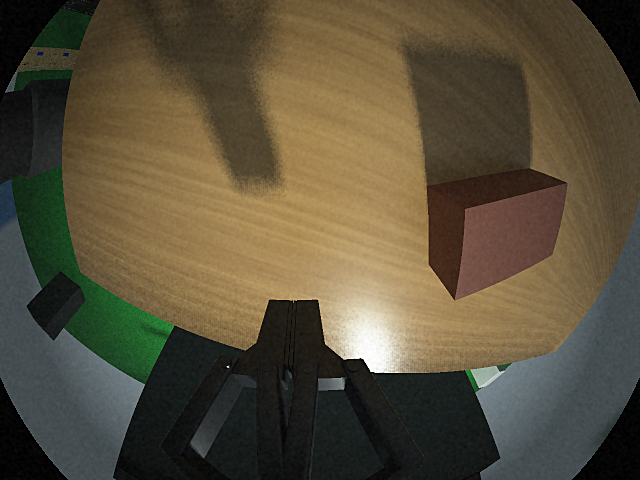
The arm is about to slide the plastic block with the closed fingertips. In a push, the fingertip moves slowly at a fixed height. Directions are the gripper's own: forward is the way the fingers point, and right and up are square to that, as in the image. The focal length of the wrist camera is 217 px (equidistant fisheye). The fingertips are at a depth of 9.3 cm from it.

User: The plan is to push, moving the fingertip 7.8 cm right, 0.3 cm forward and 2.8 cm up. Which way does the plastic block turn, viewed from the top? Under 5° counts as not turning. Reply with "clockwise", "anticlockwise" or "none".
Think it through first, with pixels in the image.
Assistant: The push goes from (294, 309) to (467, 251).
In the image, it goes mostly right.
The center of mass is at (503, 224). Projected to the push's height, it's at (516, 233).
The push's line passes through the center of mass.
Pushing right, through the center of mass, slides it with almost no turn.
Answer: none
